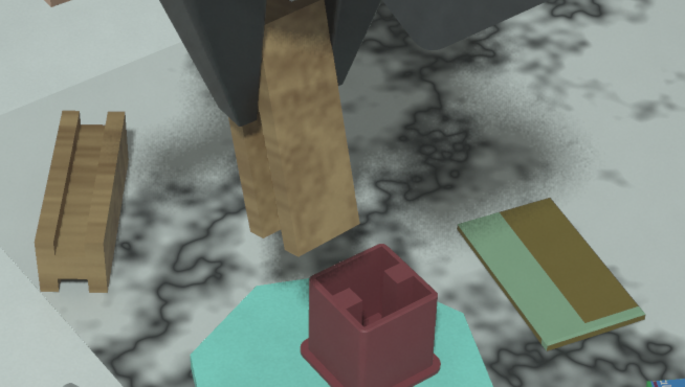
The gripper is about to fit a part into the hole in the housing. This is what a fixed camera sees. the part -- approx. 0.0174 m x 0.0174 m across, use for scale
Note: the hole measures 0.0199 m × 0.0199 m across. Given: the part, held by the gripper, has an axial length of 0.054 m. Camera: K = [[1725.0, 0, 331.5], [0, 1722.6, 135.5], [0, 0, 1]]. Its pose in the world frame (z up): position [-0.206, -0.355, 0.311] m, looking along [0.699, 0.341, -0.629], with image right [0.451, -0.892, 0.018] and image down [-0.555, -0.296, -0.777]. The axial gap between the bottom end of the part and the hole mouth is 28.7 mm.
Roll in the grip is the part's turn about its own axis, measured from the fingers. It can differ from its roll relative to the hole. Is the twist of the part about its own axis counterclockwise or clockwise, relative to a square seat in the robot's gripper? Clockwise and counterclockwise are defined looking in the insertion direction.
Counterclockwise
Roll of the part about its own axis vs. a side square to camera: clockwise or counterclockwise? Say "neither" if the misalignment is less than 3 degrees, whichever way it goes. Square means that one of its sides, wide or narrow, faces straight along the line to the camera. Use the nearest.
Counterclockwise
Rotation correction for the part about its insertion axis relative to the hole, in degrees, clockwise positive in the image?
+5
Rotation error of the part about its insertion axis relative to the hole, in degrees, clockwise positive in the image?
-5
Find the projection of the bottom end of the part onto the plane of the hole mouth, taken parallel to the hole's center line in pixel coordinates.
(303, 319)
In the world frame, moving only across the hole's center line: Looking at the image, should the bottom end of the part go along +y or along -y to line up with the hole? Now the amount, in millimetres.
9 mm -y
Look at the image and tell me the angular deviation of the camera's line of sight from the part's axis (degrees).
61
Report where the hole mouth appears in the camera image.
(373, 285)
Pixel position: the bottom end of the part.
(304, 227)
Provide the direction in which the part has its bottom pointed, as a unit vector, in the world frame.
[-0.11, -0.24, -0.96]
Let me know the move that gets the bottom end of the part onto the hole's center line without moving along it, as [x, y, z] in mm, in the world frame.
[17.8, -9.3, 0.0]
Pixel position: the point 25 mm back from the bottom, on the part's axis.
(287, 127)
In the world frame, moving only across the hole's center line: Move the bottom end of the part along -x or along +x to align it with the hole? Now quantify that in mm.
18 mm +x
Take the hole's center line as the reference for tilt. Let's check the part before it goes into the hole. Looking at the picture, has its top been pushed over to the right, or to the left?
Left
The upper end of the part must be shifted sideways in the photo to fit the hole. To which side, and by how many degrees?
Right, 10°
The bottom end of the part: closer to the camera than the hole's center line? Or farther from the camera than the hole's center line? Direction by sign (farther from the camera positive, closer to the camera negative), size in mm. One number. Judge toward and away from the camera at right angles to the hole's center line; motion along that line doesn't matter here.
-12
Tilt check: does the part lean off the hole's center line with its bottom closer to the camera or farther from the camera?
Closer
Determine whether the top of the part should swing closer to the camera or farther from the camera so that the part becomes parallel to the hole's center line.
Closer
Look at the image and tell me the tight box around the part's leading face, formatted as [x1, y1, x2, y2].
[252, 202, 357, 254]
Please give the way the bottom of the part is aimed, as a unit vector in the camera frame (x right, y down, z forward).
[0.14, 0.88, 0.45]
